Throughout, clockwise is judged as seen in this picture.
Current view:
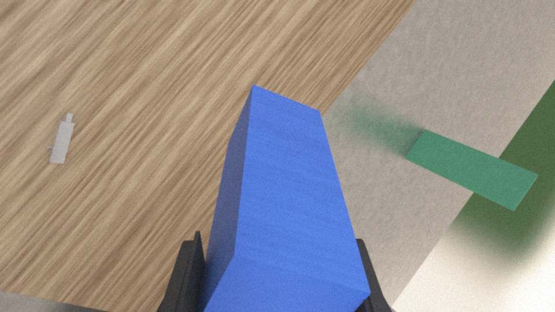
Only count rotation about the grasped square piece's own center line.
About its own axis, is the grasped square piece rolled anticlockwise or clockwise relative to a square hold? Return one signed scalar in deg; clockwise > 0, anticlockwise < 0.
+23.7

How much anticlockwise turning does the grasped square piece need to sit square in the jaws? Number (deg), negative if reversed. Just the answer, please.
+23.7
